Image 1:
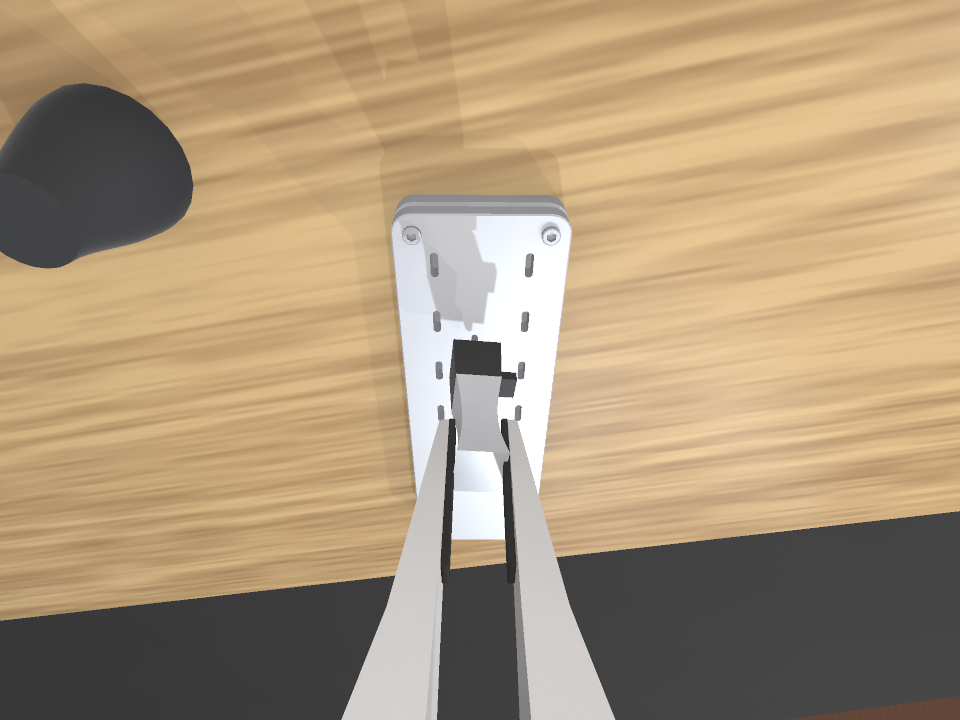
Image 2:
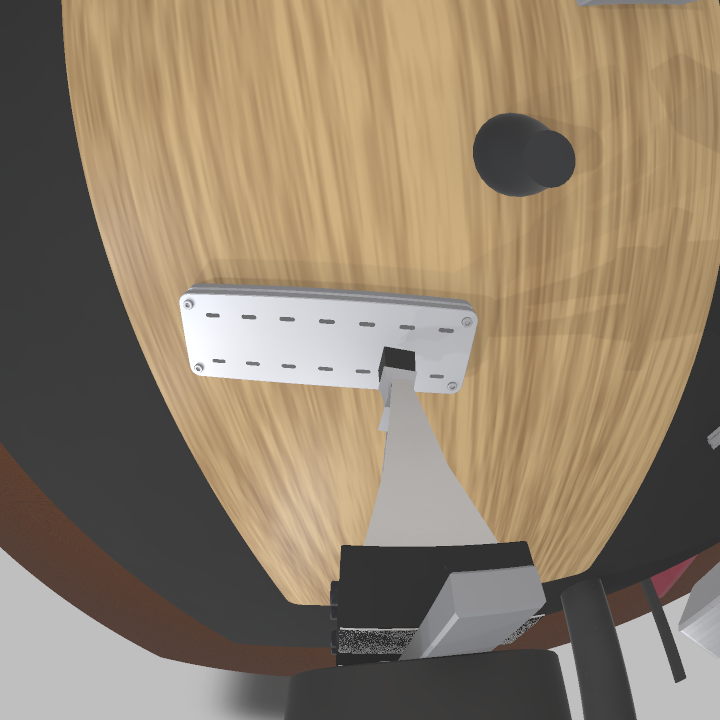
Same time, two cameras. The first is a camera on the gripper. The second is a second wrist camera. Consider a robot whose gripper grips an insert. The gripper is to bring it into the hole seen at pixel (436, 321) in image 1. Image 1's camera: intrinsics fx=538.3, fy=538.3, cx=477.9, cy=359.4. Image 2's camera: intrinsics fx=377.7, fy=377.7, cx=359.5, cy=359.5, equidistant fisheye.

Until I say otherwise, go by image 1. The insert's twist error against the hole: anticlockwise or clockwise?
The twist error is clockwise.

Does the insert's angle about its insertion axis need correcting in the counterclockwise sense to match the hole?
Yes.

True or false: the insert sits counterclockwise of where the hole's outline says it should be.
False.

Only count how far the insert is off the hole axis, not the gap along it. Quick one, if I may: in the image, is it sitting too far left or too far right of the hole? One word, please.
right

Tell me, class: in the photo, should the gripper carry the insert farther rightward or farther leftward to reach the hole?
It should carry it farther leftward.

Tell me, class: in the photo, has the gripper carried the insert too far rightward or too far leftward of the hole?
It has carried it too far rightward.

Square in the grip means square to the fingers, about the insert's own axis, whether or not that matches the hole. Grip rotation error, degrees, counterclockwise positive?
-7°

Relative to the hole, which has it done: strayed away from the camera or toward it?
away

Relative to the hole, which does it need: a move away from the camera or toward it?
toward
